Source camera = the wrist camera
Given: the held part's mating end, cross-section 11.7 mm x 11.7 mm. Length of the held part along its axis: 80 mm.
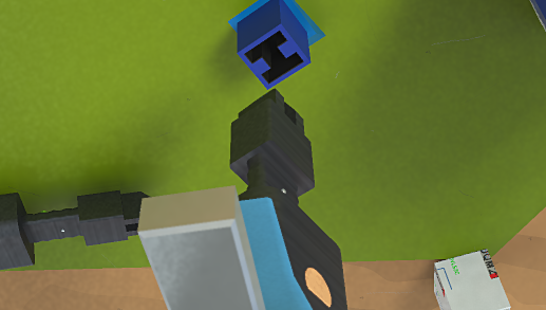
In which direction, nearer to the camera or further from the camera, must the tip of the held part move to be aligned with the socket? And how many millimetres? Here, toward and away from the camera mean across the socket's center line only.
2.2 mm further
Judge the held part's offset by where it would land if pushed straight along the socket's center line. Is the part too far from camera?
No
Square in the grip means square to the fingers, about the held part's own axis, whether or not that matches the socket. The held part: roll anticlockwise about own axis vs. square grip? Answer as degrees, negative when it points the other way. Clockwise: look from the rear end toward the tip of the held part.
+29
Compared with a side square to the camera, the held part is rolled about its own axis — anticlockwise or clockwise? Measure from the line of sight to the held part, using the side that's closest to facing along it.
anticlockwise
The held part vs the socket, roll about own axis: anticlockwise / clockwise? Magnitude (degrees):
2 degrees anticlockwise
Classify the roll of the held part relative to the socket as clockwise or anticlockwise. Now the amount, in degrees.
2 degrees anticlockwise
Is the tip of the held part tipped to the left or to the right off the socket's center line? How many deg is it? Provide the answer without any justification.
1 degree right
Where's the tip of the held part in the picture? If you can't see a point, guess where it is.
(270, 100)
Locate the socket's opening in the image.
(274, 58)
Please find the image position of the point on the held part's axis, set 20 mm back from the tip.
(271, 148)
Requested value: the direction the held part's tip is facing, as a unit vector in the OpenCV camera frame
[0.02, -0.72, 0.70]
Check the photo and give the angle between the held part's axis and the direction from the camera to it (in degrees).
34
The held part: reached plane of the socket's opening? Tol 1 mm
no
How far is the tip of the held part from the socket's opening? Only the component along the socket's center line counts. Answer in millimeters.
24.1 mm
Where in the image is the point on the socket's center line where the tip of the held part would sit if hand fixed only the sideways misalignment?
(277, 107)
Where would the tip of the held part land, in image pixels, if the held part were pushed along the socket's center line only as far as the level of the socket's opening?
(267, 51)
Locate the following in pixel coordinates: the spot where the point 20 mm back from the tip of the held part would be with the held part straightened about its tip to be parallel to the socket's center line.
(272, 147)
